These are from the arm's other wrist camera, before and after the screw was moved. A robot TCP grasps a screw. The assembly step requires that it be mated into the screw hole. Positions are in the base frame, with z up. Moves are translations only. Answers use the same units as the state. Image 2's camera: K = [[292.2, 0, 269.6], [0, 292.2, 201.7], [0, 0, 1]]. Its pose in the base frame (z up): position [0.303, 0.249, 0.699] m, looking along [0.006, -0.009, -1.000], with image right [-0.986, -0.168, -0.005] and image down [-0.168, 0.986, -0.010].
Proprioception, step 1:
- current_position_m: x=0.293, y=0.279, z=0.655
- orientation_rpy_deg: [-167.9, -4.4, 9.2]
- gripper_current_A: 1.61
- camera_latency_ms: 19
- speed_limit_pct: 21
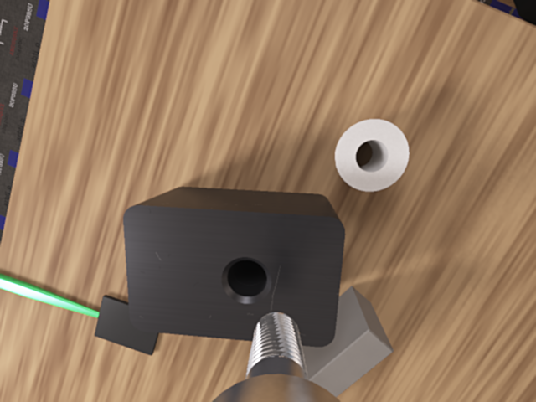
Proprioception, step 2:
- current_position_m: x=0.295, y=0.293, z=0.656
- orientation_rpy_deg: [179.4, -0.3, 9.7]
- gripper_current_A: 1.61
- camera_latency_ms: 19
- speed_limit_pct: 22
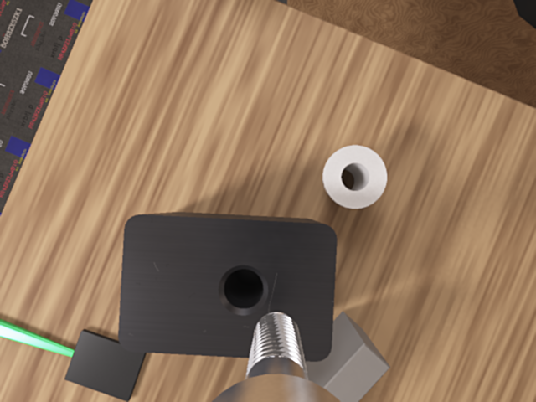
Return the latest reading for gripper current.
1.61 A
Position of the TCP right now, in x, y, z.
x=0.295, y=0.293, z=0.656
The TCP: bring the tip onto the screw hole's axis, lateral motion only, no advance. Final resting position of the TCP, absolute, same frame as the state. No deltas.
x=0.310, y=0.286, z=0.656
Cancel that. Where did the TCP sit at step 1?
x=0.293, y=0.279, z=0.655
